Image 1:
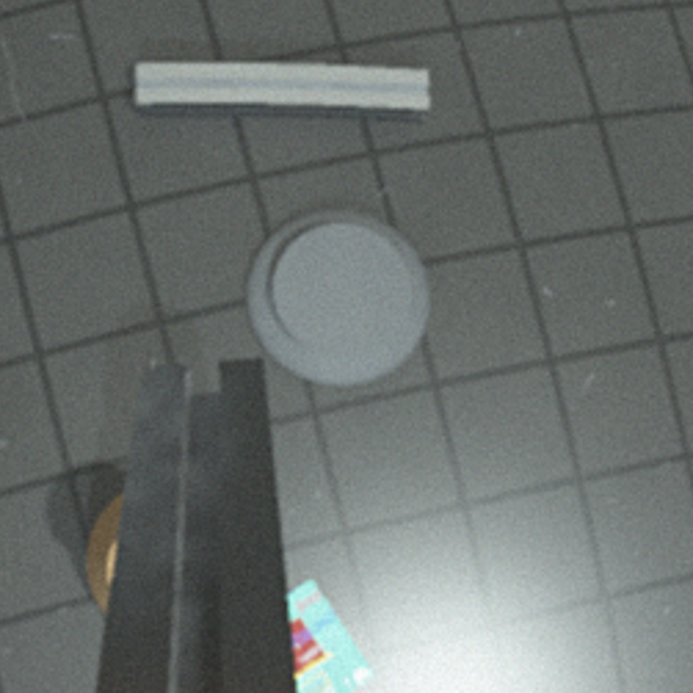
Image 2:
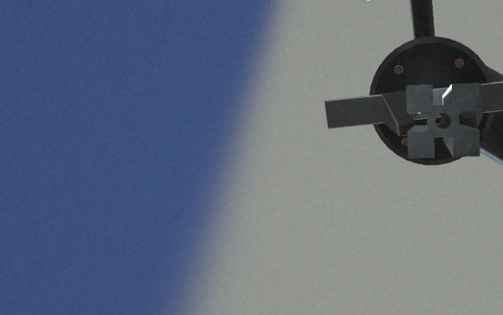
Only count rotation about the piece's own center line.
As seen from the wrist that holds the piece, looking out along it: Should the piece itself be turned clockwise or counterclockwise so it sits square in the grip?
clockwise
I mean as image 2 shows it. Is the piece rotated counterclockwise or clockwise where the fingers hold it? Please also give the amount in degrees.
clockwise, 4 degrees
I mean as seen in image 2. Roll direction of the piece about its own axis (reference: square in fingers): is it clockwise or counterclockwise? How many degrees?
clockwise, 4 degrees
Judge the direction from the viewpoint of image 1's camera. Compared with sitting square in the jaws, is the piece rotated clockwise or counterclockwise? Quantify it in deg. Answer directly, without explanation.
counterclockwise, 4 degrees
